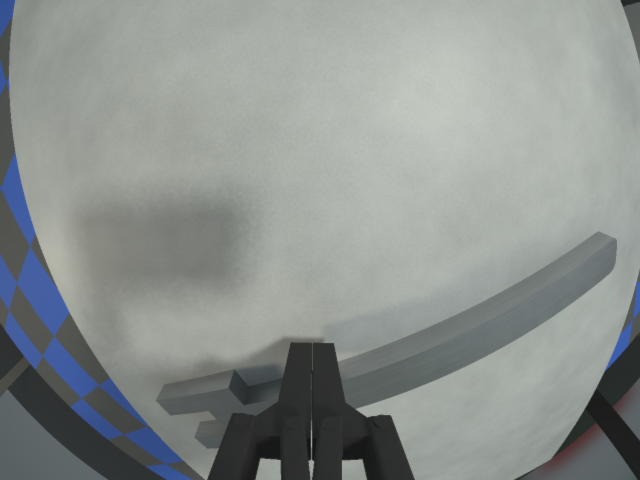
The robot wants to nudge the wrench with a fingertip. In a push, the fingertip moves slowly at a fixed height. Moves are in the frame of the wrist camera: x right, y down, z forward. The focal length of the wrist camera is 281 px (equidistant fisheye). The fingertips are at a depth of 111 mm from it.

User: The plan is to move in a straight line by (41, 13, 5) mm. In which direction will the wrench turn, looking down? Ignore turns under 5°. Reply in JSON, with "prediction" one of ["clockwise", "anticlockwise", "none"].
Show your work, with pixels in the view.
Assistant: The push goes from (312, 356) to (401, 373).
In the view, it goes mostly right.
The center of mass is at (390, 371).
The push's line passes through the center of mass.
Pushing right, through the center of mass, slides it with almost no turn.
Answer: {"prediction": "none"}

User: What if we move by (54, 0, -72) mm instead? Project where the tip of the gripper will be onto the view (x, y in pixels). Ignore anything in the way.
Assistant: (535, 448)
